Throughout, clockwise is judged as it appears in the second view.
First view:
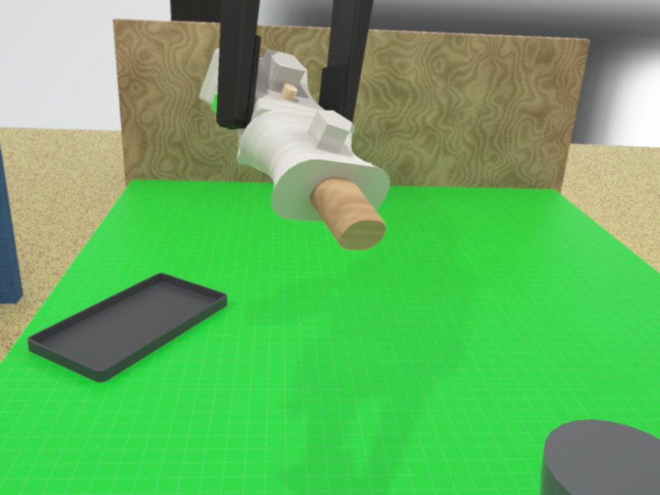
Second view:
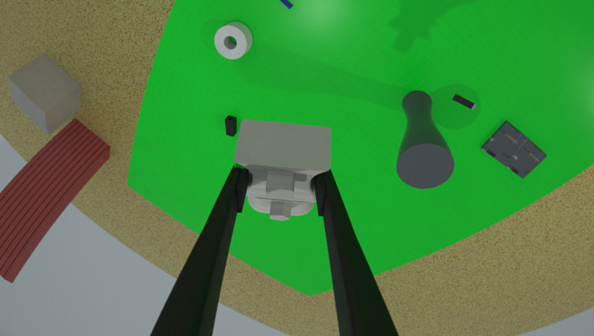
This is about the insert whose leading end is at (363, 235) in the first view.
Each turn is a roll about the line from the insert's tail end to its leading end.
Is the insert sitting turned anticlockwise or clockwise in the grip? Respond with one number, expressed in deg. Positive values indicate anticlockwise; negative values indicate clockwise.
-3
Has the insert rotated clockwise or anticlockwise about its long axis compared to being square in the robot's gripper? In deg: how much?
3° clockwise
